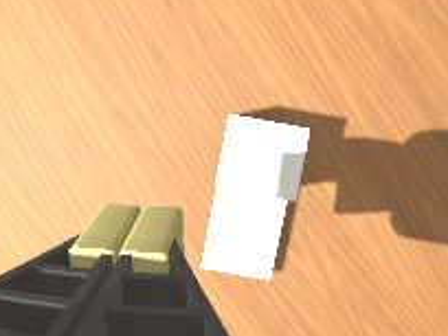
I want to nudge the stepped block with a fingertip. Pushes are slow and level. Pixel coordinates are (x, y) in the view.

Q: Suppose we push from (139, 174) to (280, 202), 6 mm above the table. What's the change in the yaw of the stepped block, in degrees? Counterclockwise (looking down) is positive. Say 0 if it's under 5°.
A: 51
